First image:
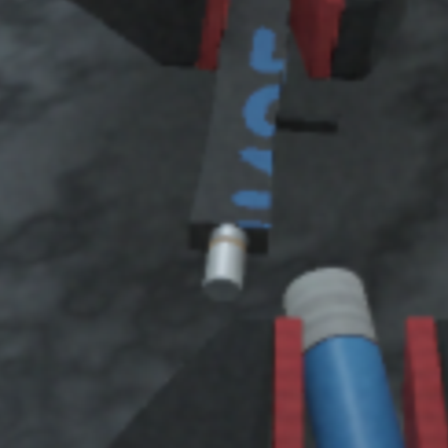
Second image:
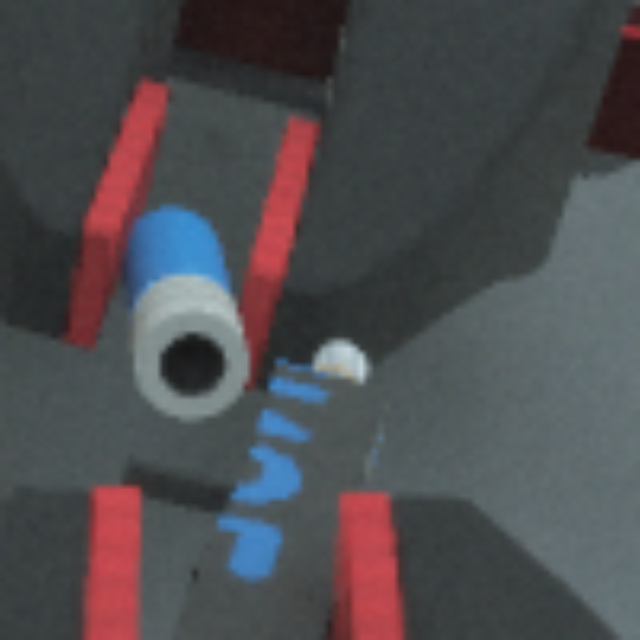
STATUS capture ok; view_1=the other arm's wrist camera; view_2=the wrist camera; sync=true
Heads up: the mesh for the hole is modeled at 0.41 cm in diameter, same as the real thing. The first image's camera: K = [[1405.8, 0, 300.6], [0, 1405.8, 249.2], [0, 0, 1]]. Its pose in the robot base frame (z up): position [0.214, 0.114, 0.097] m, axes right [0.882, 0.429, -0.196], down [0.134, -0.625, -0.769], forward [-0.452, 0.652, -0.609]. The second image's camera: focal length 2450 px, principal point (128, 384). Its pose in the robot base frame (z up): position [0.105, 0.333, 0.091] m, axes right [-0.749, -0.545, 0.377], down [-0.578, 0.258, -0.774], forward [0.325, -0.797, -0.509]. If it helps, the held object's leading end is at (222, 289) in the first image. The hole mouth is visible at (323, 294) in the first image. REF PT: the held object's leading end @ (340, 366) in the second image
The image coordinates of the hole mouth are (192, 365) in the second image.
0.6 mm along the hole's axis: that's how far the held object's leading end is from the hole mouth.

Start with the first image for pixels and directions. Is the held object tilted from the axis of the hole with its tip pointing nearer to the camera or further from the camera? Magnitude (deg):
nearer, 5°
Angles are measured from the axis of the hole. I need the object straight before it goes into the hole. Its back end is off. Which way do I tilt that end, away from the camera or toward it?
Toward the camera.
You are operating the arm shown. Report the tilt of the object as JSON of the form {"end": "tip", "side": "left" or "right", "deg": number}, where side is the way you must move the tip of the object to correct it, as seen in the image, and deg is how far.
{"end": "tip", "side": "right", "deg": 13}
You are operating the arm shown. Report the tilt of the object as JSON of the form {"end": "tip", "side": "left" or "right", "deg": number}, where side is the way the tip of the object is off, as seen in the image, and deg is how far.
{"end": "tip", "side": "left", "deg": 13}
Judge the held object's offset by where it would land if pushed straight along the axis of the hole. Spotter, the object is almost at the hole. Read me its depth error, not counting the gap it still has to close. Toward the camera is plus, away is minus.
+3.2 mm
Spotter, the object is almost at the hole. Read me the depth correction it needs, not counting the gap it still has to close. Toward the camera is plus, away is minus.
-3.2 mm
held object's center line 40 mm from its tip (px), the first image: (256, 30)
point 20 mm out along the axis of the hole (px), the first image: (288, 148)
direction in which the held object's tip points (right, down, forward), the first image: [-0.06, 0.72, -0.69]
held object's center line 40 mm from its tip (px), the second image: (253, 634)
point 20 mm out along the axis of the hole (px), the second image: (217, 483)
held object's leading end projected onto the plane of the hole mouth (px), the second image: (339, 363)
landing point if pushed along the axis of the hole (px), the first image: (223, 294)
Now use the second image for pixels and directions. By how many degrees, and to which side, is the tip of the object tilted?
13° to the right
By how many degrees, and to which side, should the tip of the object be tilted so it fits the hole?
13° to the left
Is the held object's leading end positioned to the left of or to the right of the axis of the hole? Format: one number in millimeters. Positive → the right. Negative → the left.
9.4
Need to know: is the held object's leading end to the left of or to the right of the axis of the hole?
right
